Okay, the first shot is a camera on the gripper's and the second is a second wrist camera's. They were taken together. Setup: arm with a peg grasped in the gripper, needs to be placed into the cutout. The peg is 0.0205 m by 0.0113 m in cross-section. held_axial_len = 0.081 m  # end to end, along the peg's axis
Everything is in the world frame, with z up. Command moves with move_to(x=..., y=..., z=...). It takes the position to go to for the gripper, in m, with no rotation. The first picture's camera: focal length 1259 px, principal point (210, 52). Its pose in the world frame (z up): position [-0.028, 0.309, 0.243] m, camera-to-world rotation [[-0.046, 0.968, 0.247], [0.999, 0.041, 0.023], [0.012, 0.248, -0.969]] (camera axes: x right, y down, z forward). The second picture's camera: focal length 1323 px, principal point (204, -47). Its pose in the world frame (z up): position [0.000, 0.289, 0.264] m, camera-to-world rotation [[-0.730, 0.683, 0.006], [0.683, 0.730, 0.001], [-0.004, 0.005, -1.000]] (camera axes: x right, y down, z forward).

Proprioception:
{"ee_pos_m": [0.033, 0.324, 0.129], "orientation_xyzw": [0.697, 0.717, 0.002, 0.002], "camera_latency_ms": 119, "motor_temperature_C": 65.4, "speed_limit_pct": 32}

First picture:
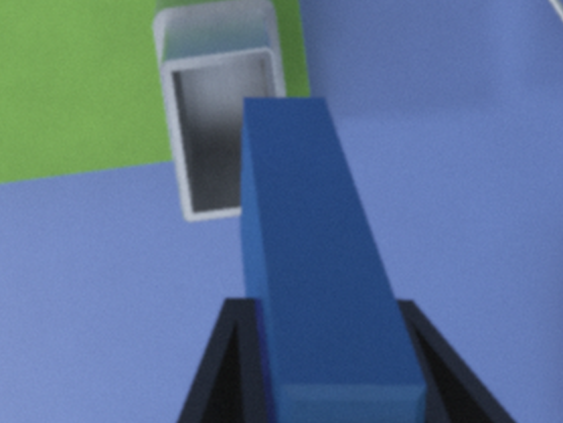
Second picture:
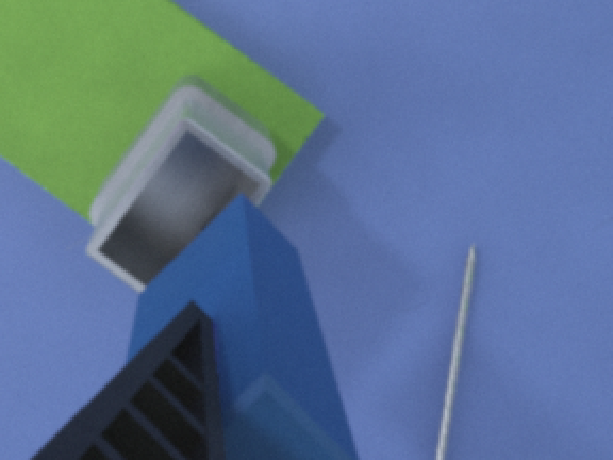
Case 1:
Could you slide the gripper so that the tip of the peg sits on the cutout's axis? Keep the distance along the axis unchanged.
move_to(x=0.035, y=0.317, z=0.129)
